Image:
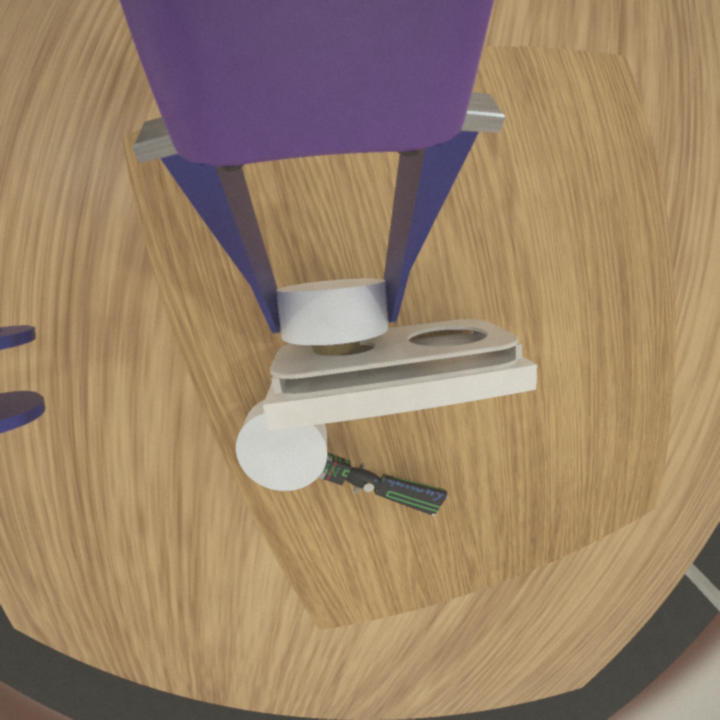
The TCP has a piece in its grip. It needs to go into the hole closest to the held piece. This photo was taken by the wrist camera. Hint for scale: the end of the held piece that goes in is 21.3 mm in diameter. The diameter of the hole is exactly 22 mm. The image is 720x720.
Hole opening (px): (350, 348)
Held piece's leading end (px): (336, 349)
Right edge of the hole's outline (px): (375, 344)
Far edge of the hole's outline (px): (349, 342)
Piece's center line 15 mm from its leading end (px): (333, 315)
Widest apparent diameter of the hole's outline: 49 px
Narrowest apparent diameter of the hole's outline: 12 px
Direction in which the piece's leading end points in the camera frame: [0.07, 0.96, 0.28]
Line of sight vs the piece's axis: 76°
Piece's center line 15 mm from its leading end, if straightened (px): (331, 316)
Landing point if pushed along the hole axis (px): (336, 350)
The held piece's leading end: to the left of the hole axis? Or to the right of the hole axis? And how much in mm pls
6.5 mm left
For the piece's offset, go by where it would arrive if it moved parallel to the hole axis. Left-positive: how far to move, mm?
-6.5 mm
